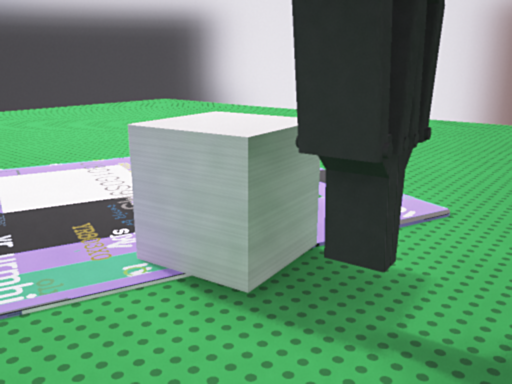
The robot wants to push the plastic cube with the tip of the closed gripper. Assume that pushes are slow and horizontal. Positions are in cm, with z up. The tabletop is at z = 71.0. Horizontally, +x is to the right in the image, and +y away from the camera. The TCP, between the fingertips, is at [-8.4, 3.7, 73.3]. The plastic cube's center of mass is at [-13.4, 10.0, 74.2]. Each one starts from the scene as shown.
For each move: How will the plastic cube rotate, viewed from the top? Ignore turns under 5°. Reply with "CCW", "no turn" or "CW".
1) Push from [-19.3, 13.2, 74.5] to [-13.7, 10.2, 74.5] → no turn
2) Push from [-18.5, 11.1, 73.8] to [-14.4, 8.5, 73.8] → CCW
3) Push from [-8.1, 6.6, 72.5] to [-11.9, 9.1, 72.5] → no turn
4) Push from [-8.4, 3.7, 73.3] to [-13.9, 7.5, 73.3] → CW
